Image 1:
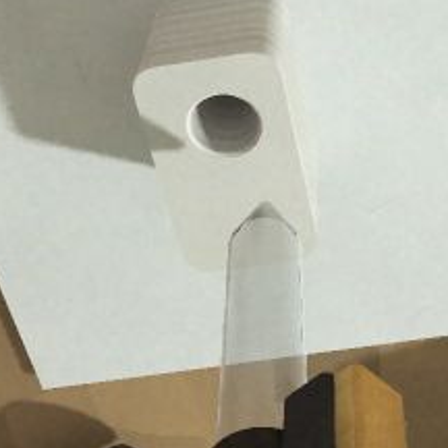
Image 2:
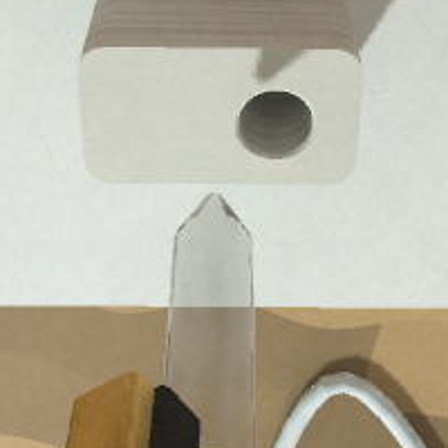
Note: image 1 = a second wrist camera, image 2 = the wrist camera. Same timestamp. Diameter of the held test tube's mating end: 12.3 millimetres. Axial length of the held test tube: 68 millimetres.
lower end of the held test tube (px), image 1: [265, 208]
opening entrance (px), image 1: [224, 126]
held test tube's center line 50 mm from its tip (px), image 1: [262, 429]
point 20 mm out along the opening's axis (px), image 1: [214, 189]
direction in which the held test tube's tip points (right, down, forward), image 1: [-0.05, -0.45, 0.89]
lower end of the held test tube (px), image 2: [214, 199]
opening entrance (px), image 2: [275, 124]
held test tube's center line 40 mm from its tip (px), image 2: [209, 389]
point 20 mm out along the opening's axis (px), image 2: [278, 192]
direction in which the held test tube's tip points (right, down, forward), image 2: [-0.01, -0.50, 0.86]
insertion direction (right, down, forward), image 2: [-0.01, -0.47, 0.88]
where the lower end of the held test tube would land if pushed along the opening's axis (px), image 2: [216, 154]
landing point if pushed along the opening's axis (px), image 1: [268, 166]

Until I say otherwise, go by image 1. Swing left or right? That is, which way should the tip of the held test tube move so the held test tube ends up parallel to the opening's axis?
right

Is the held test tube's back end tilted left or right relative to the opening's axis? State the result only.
right

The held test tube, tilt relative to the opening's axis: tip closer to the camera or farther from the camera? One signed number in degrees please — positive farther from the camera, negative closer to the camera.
1

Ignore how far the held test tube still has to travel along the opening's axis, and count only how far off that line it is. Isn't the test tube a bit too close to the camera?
No
